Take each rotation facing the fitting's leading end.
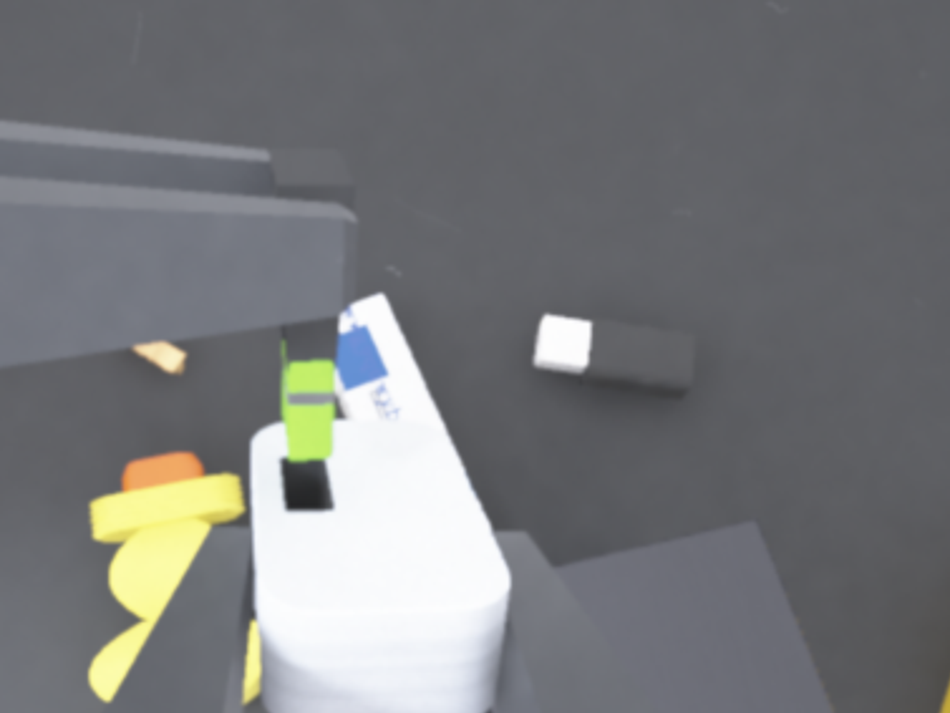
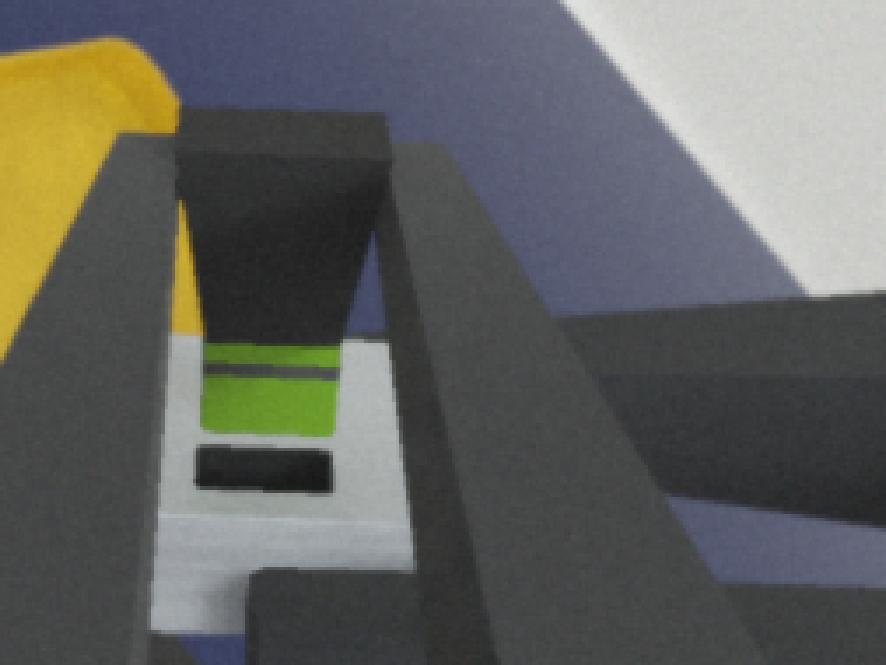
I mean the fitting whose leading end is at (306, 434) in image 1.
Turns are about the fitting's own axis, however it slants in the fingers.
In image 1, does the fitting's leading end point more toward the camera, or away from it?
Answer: away

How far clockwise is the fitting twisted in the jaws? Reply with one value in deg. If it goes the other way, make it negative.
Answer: 0
